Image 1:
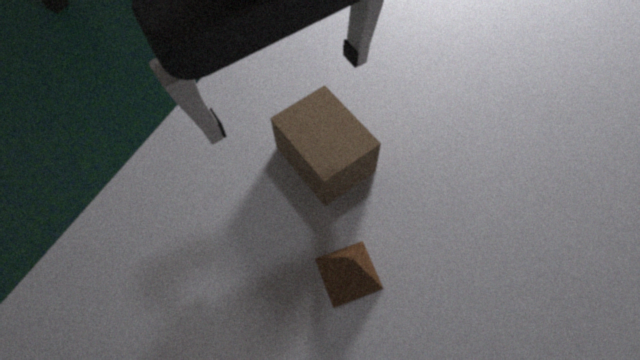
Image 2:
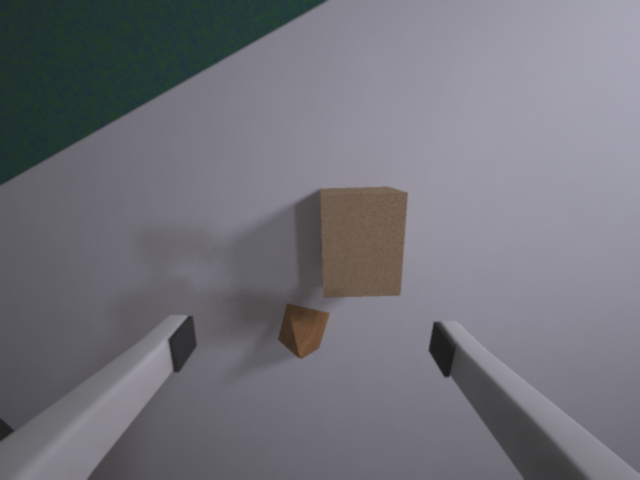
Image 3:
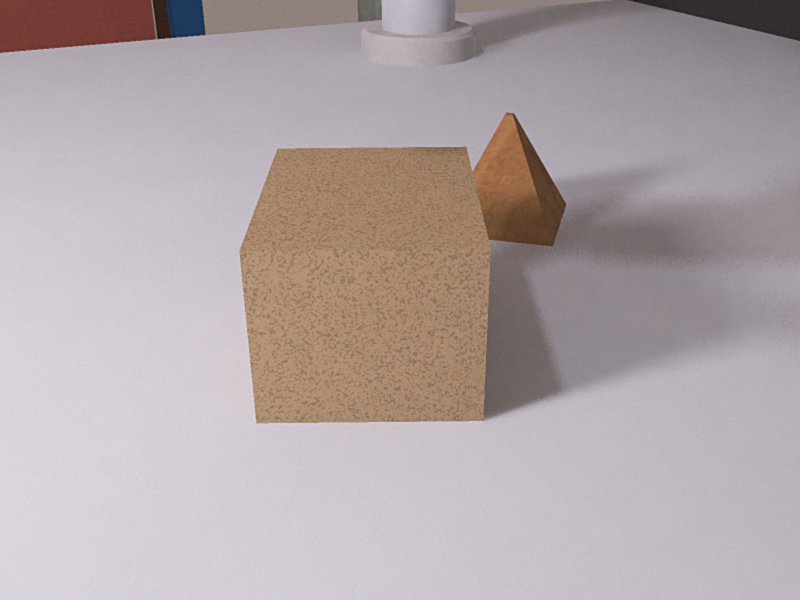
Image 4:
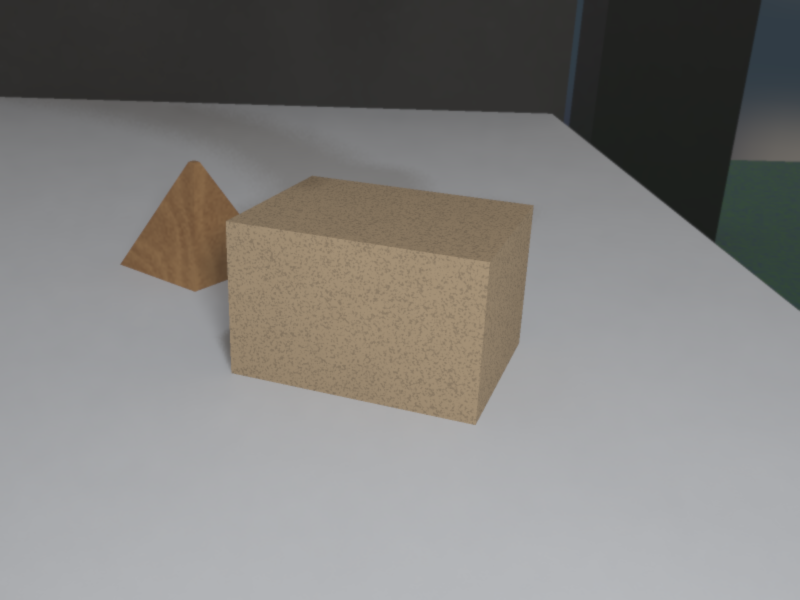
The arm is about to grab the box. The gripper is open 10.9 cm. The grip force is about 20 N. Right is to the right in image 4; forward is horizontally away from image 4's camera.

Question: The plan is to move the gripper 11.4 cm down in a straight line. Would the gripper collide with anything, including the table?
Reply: Yes
